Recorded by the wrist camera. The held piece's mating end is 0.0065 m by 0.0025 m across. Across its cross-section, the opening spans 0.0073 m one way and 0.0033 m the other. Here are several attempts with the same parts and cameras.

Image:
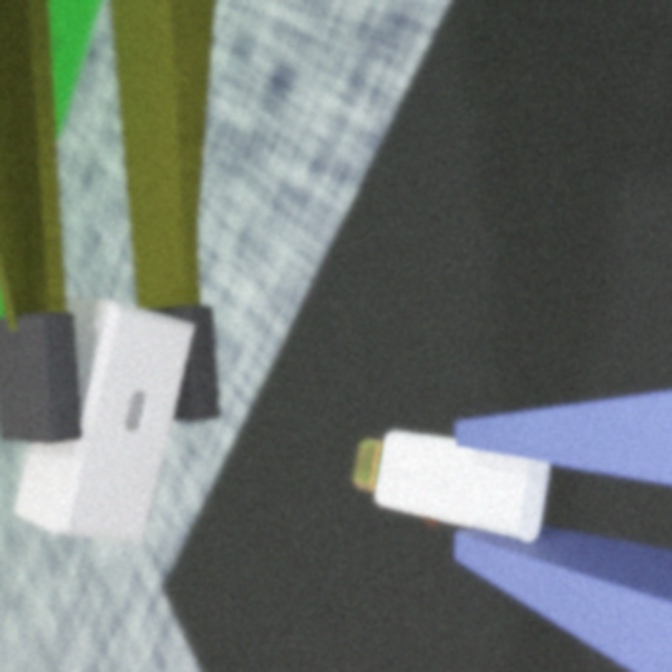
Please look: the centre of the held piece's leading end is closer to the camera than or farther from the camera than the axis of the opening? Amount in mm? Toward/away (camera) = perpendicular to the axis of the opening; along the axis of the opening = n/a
Closer, 1 mm

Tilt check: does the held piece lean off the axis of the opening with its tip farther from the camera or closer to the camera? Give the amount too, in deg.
Farther, 14 degrees

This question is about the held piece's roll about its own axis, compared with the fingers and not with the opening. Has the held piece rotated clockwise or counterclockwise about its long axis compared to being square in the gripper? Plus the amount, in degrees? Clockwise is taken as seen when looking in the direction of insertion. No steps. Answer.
Clockwise, 12 degrees

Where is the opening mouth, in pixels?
(136,411)

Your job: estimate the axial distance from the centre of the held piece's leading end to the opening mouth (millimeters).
55 mm

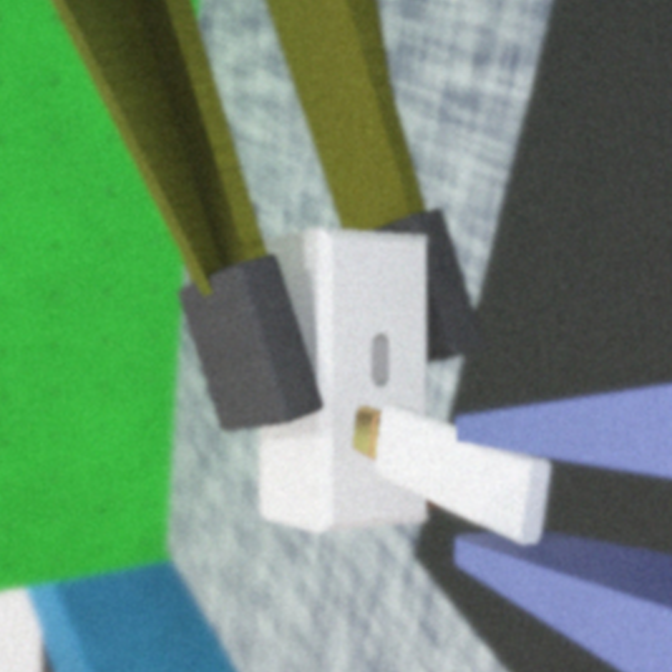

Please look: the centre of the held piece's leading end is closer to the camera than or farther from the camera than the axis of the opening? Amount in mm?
Closer, 5 mm

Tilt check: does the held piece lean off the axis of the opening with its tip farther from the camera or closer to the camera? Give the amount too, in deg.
Farther, 1 degree

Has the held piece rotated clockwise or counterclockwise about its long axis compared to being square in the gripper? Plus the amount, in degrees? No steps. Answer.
Clockwise, 1 degree

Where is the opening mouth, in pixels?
(382,360)

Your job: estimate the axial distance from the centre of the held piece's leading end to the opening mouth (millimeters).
3 mm

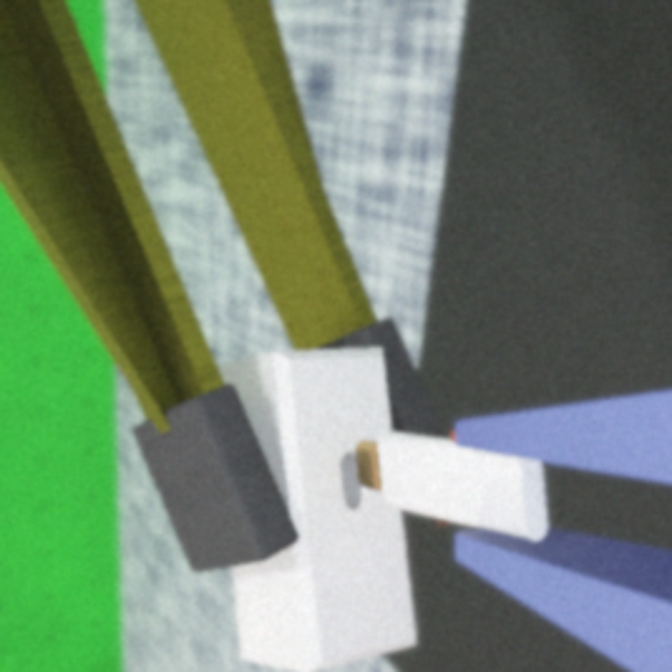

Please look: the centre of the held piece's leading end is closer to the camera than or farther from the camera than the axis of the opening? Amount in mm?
Farther, 1 mm

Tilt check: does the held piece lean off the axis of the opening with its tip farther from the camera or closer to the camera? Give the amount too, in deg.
Farther, 7 degrees

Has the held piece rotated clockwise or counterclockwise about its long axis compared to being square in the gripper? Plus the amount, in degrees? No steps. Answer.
Counterclockwise, 7 degrees

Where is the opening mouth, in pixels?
(352,481)

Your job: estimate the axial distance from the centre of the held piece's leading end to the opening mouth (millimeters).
1 mm
